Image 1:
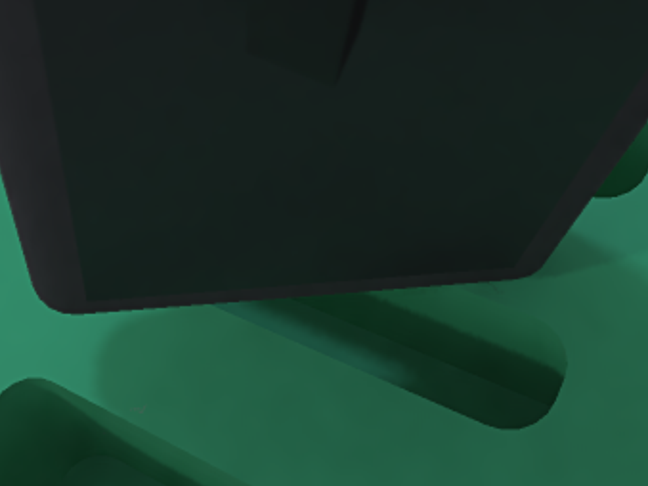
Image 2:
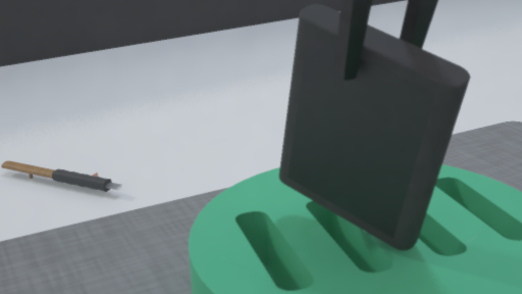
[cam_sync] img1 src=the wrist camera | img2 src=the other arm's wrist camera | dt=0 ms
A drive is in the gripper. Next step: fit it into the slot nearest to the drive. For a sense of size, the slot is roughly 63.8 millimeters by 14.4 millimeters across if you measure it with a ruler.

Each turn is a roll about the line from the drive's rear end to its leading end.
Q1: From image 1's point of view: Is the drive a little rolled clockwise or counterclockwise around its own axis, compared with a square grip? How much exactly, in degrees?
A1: Counterclockwise, 30 deg

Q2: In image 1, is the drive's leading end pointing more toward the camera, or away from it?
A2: Away

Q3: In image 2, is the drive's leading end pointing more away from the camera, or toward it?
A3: Away

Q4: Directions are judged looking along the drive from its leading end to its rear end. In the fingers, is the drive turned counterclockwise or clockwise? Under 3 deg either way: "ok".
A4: Clockwise

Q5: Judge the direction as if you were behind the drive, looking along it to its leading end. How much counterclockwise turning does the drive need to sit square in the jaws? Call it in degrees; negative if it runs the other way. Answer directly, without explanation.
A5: -30
